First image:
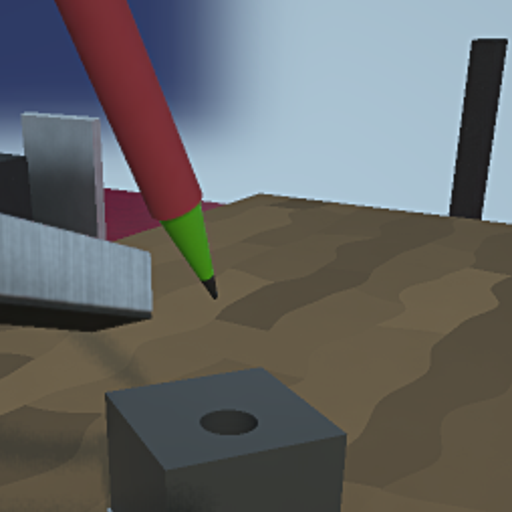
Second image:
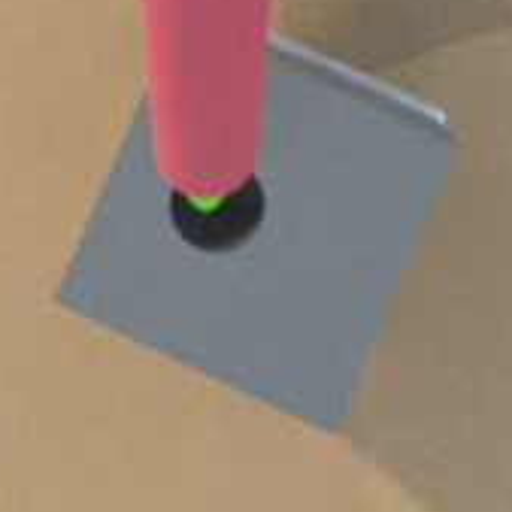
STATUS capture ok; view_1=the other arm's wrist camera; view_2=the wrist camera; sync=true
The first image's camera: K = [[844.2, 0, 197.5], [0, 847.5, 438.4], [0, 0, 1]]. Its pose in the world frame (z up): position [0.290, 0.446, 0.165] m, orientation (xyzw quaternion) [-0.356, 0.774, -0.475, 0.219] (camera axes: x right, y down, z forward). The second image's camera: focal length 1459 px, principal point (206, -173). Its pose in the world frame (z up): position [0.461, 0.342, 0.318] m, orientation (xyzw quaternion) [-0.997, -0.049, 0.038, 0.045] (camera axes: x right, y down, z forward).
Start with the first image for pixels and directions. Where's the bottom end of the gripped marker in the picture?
(215, 297)
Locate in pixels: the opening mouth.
(228, 422)
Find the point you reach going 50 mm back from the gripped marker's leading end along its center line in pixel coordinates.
(140, 118)
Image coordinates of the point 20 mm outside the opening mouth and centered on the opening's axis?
(230, 355)
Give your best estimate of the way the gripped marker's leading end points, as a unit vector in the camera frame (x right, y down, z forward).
[0.35, 0.68, 0.65]
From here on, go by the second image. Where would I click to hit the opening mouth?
(217, 204)
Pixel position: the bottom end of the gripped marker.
(206, 210)
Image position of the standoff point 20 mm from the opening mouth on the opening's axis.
(208, 224)
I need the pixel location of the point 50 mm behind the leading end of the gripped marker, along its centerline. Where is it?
(206, 88)
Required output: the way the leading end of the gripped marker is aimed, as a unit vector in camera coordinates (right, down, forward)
[0.00, 0.51, 0.86]
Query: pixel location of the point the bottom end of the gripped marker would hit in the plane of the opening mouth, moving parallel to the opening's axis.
(221, 173)
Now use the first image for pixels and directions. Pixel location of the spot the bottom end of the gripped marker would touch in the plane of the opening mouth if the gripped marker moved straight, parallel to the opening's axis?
(214, 427)
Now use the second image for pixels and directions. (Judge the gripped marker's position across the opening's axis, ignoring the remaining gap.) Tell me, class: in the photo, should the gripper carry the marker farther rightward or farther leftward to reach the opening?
It should carry it farther leftward.
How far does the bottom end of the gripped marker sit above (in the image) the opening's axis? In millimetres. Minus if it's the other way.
+5.2
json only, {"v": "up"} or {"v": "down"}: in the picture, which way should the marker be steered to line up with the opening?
{"v": "down"}
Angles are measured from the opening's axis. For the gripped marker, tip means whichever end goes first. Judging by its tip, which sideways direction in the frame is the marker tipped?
Left
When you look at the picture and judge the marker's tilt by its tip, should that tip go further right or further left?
The tip should go further right.
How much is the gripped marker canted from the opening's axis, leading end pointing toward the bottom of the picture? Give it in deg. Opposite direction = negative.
+26
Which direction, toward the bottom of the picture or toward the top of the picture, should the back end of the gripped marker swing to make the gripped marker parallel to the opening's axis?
Down
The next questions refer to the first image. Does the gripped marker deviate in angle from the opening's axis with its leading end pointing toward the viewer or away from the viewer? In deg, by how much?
Away, 17 degrees
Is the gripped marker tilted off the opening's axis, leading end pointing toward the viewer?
No
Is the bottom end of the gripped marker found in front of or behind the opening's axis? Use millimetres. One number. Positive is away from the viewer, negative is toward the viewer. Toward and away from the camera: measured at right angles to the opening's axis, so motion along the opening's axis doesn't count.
-3.3
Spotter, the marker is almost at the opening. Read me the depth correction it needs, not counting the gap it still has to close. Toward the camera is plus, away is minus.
-3.3 mm
